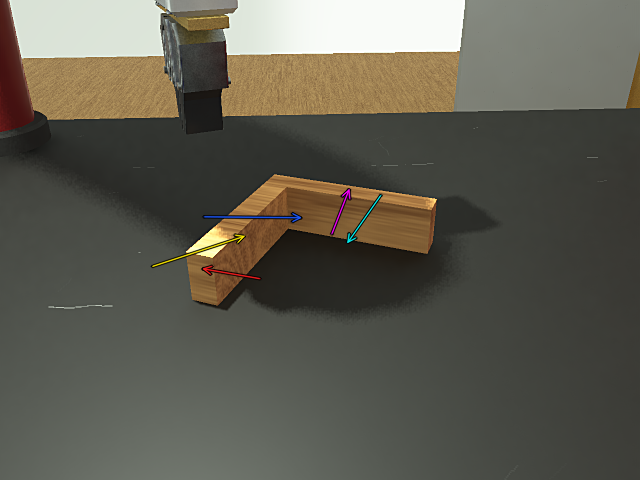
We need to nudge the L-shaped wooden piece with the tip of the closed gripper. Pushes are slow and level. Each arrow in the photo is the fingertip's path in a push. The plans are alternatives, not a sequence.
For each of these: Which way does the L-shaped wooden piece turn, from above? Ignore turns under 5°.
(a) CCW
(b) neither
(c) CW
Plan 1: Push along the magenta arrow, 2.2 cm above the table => a
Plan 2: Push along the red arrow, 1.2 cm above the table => c
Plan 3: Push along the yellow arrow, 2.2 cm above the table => a
